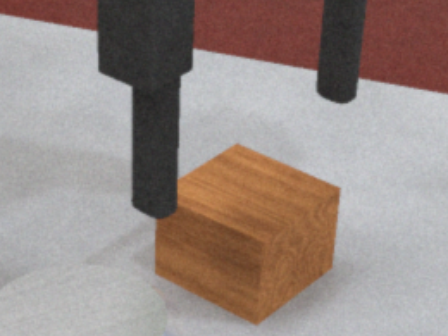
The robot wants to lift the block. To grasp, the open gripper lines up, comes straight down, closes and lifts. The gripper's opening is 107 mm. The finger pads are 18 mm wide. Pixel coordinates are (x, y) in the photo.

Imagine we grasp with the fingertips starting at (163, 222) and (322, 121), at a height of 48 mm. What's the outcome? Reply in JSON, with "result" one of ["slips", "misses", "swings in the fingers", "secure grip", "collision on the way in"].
{"result": "misses"}
